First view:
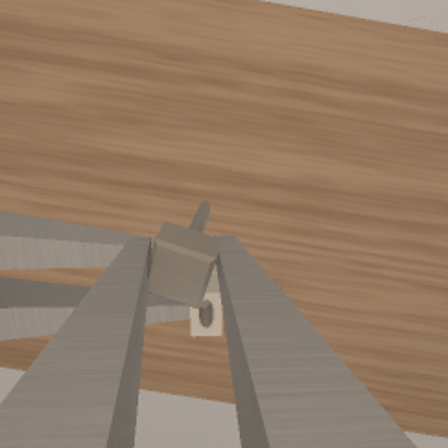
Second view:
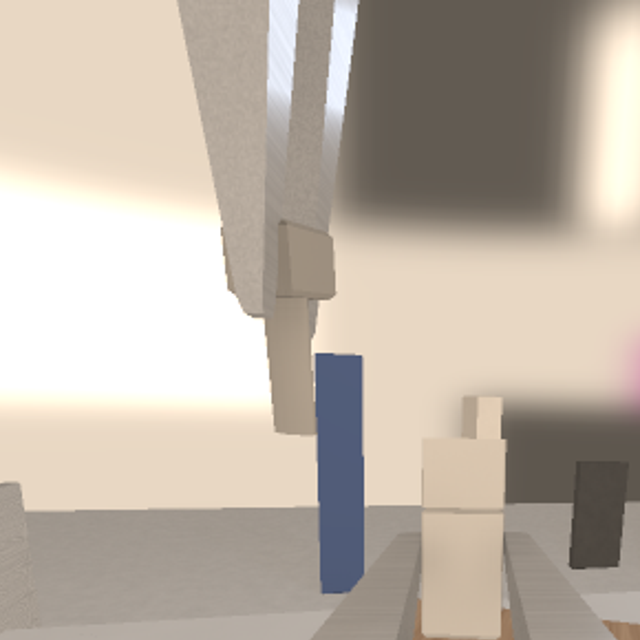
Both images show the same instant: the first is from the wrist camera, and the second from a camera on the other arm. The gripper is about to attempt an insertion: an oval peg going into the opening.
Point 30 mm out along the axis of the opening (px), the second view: (468, 282)
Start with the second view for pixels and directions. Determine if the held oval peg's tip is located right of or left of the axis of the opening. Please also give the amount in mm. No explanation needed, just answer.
Left, 34.1 mm
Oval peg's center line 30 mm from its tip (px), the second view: (282, 271)
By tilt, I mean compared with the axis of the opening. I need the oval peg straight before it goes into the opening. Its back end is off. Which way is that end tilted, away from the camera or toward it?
Toward the camera.
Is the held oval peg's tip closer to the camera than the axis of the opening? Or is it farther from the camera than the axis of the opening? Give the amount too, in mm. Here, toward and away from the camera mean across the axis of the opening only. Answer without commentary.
Farther, 6.2 mm
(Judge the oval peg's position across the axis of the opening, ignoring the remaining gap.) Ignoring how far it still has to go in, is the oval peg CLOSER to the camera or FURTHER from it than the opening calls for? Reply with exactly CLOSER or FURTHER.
FURTHER
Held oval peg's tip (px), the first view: (202, 215)
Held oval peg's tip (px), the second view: (295, 433)
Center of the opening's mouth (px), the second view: (465, 438)
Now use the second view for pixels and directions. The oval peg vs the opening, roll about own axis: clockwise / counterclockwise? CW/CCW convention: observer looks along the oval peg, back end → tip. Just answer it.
Clockwise
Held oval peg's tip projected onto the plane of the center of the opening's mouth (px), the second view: (295, 436)
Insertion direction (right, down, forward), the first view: [-0.02, -0.39, 0.92]
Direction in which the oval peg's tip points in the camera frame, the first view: [0.18, -0.40, 0.90]
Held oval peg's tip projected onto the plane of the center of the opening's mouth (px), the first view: (202, 214)
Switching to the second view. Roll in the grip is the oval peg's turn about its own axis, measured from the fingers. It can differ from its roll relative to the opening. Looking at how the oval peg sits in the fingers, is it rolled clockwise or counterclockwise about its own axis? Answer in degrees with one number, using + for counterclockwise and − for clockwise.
-16
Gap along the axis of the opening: 0.6 mm
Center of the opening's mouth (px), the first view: (206, 315)
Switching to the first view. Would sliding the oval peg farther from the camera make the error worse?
No
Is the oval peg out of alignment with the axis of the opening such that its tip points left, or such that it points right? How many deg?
Right, 11°
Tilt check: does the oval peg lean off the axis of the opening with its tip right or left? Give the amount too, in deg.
Right, 11°
